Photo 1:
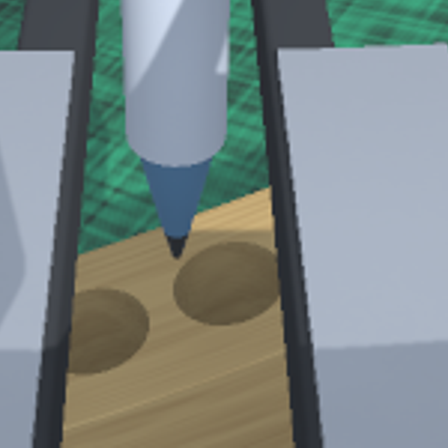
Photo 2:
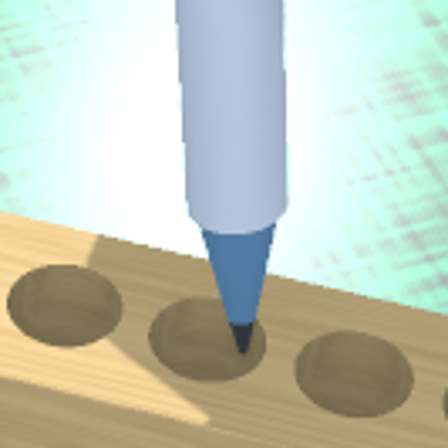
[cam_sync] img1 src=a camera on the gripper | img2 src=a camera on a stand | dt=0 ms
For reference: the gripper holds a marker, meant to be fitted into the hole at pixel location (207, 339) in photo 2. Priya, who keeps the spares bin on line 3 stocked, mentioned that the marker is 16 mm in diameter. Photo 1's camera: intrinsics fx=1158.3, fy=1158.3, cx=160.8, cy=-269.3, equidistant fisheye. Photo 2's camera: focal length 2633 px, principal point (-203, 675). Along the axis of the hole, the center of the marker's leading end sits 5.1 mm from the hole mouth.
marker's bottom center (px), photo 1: (176, 255)
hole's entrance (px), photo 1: (228, 282)
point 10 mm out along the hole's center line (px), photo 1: (219, 245)
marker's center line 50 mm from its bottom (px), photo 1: (175, 34)
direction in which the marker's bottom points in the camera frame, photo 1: [0.01, 0.93, 0.38]
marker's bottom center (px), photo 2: (243, 351)
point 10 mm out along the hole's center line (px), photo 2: (214, 296)
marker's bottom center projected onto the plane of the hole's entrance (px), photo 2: (239, 372)
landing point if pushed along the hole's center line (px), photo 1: (182, 274)

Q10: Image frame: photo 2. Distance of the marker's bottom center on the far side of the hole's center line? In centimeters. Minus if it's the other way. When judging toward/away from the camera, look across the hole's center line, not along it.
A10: -0.66

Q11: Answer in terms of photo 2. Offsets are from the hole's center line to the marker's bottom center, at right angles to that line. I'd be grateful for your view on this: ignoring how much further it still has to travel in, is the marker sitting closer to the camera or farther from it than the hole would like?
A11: closer

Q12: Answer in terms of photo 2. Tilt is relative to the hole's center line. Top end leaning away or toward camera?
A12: away

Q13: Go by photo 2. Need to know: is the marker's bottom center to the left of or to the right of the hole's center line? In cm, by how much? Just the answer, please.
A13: right, 0.62 cm

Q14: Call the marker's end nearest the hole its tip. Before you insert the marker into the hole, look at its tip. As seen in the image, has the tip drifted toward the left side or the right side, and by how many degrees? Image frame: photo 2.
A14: The right side, 10 degrees

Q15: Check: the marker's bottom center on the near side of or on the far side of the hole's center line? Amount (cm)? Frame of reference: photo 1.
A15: far side, 0.49 cm

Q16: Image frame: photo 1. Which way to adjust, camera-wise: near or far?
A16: Near.
